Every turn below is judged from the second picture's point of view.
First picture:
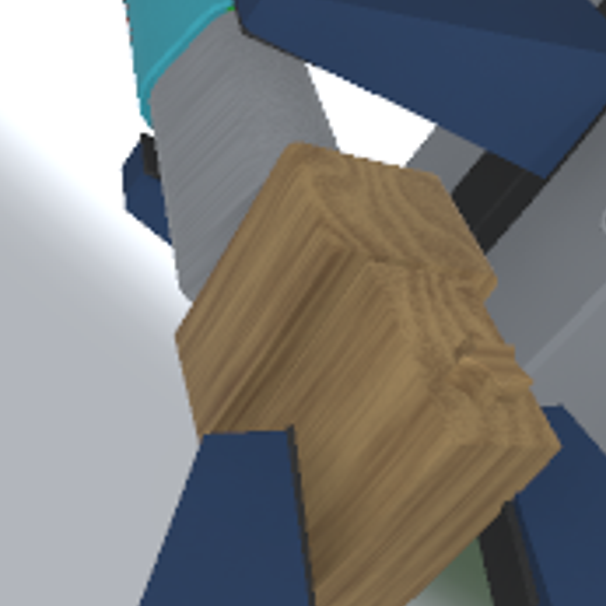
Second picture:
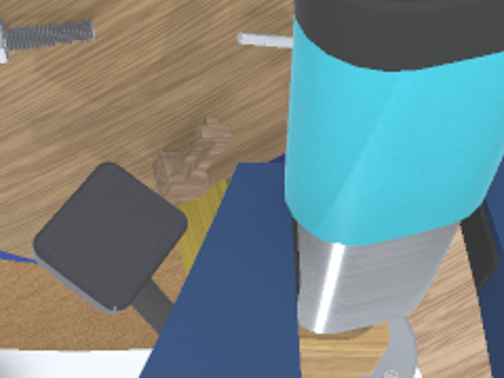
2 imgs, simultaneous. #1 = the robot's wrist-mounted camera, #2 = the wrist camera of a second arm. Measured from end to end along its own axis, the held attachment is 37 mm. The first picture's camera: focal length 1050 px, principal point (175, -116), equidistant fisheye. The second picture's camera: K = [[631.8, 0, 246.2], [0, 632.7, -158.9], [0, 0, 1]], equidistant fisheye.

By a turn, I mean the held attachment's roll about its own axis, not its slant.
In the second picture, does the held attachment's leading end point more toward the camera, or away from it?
Toward

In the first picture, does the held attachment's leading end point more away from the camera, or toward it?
Away

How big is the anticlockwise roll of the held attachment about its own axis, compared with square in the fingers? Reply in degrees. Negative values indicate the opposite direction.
24

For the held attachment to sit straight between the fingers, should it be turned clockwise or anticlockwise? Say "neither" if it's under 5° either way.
Clockwise
